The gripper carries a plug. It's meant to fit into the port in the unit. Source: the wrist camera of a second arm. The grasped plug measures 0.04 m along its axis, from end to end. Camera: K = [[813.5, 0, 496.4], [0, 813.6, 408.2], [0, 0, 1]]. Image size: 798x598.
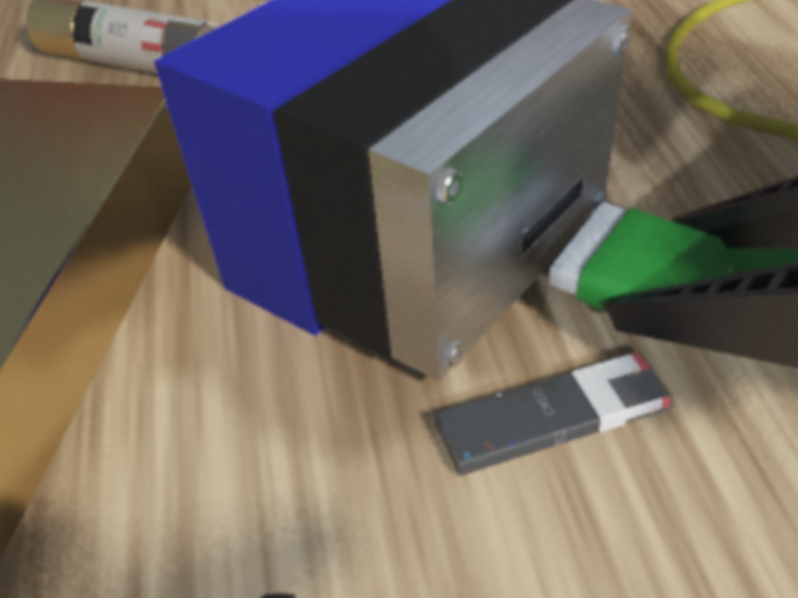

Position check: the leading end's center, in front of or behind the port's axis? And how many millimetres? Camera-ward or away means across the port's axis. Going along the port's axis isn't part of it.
3.8 mm behind

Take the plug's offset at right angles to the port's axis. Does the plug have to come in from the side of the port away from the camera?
Yes

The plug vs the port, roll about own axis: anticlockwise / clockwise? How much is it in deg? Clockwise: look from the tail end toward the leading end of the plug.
2° anticlockwise

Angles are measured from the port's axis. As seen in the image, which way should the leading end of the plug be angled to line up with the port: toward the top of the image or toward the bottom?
top

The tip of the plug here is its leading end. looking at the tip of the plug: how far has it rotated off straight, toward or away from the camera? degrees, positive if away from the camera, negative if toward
-3°

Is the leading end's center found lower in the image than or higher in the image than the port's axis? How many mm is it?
4.4 mm lower

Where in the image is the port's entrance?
[553, 214]

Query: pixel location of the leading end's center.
[576, 241]

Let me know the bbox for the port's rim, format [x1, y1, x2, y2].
[521, 175, 584, 255]

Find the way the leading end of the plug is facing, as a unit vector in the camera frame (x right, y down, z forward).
[-0.87, -0.40, 0.30]

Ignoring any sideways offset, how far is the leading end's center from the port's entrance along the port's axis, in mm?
7.8 mm

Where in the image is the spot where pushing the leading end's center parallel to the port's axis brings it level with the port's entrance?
[552, 231]
